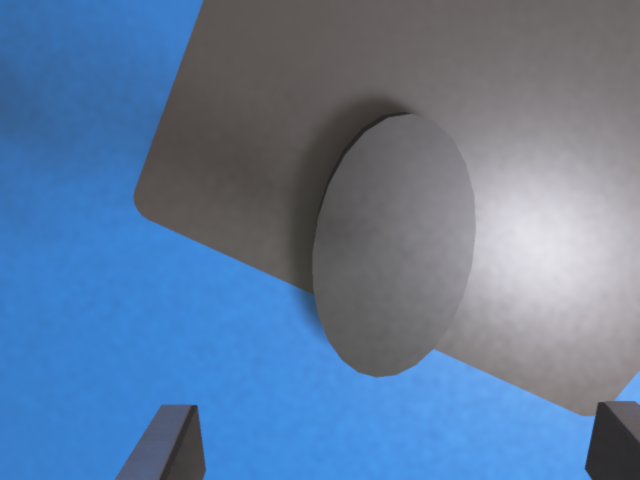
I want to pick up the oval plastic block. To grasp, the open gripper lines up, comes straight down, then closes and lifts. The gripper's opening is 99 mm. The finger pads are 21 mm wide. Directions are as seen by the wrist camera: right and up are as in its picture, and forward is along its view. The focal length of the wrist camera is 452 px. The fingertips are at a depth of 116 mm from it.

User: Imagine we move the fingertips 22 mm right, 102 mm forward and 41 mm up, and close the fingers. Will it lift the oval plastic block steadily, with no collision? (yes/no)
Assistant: yes

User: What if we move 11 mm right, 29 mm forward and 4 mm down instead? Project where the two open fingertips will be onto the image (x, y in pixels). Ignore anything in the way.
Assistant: [258, 409] and [568, 407]

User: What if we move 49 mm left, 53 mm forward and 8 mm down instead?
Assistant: [108, 397] and [372, 395]

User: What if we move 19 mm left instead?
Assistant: [127, 437] and [514, 435]
